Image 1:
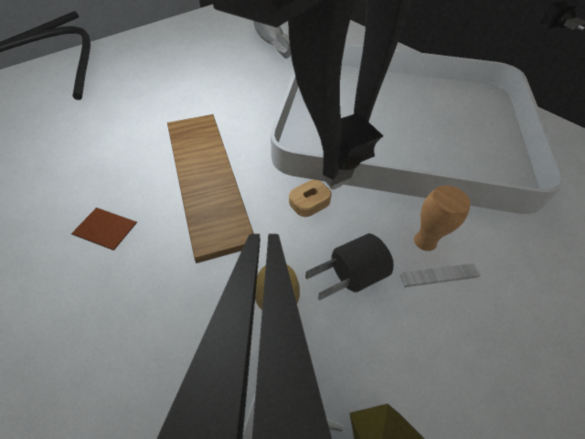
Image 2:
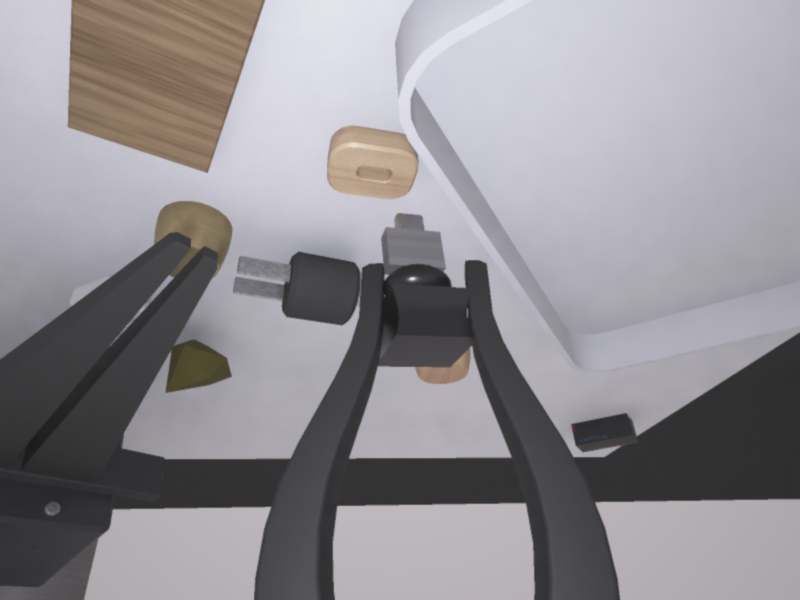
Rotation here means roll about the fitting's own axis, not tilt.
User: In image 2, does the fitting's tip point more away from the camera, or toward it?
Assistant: away
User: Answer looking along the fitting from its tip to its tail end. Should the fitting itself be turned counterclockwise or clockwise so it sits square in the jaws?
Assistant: clockwise
